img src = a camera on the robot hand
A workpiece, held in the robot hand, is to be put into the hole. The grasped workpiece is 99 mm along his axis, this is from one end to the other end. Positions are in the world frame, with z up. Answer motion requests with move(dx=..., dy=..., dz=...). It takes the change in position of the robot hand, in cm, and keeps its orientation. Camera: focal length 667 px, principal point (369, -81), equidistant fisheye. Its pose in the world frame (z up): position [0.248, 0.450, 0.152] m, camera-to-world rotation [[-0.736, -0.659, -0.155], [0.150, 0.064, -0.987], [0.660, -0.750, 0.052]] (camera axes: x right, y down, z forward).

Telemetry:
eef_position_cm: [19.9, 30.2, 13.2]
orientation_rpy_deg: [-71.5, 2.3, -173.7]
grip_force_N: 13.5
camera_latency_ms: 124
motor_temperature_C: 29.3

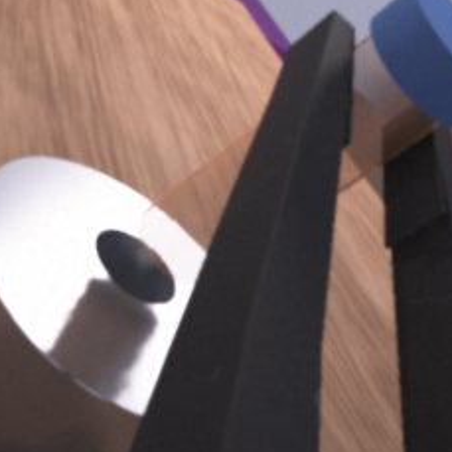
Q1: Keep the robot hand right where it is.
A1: move(dx=0.0, dy=0.0, dz=0.0)
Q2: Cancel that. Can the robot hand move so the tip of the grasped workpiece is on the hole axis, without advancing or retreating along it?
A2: move(dx=0.4, dy=0.0, dz=0.0)
